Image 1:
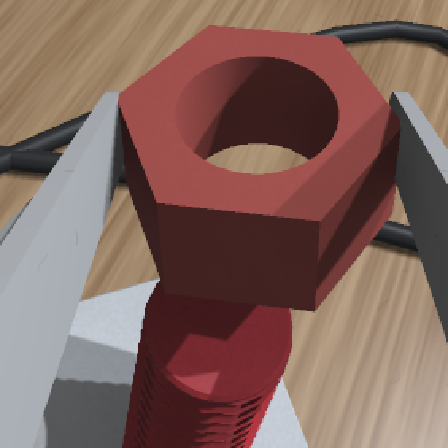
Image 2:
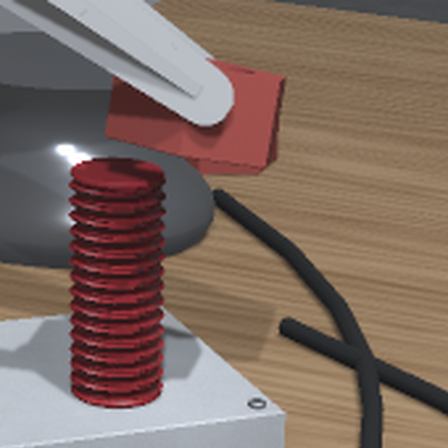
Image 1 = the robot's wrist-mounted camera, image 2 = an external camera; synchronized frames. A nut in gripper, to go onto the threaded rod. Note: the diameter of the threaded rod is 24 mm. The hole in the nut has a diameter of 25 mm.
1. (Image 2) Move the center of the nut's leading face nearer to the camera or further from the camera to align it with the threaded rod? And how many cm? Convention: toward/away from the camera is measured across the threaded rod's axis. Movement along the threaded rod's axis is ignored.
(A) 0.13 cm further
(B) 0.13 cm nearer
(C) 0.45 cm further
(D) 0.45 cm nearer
C

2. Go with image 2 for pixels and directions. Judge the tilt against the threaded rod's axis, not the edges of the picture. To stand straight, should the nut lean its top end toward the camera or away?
toward

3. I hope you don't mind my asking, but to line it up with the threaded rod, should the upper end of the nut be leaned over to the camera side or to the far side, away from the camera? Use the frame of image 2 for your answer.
Camera side

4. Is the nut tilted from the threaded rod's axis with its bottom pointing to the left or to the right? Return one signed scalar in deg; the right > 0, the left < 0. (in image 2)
-8

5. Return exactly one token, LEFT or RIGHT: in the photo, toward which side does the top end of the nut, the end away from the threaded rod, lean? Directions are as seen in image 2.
RIGHT
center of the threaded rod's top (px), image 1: (220, 321)
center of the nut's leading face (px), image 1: (257, 199)
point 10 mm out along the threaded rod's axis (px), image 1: (229, 290)
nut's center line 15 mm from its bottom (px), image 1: (257, 135)
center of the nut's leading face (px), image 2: (190, 149)
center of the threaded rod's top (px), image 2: (117, 169)
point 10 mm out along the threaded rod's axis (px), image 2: (118, 128)
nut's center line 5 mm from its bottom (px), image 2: (193, 128)
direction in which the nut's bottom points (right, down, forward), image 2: [-0.19, 0.93, 0.30]
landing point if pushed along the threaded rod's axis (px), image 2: (189, 177)
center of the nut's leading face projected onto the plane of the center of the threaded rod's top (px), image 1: (250, 221)
